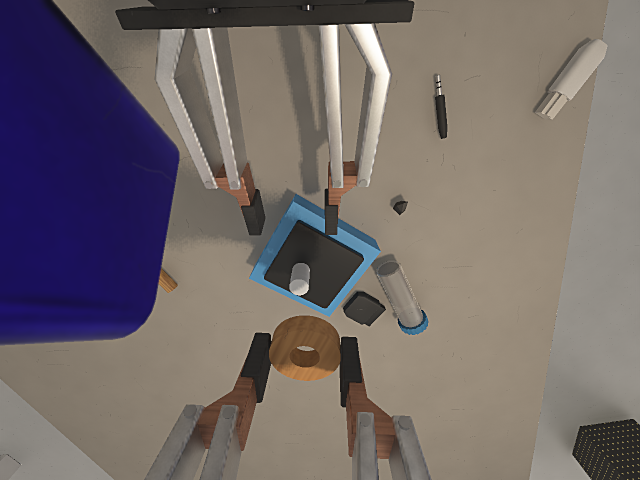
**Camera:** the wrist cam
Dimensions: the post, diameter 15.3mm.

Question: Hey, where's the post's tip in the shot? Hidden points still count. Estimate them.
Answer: [299, 287]

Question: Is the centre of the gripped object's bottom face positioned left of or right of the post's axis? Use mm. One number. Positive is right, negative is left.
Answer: 8

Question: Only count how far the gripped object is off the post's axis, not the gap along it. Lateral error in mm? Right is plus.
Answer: 8 mm

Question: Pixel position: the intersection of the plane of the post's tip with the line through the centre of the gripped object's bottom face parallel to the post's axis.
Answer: [310, 280]

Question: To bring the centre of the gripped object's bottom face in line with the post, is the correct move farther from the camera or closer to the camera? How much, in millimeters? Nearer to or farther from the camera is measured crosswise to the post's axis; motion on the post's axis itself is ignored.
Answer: farther, 7 mm

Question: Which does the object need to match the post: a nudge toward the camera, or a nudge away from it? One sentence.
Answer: It needs a nudge away from the camera.

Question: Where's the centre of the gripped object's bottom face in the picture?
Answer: [306, 340]

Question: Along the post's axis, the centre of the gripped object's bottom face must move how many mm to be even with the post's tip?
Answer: 61 mm

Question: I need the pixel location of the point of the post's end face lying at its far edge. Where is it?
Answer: [298, 295]

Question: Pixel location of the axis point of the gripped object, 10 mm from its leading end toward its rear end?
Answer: [304, 355]

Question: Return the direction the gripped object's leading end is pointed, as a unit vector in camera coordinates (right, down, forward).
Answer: [0.04, -0.44, 0.90]
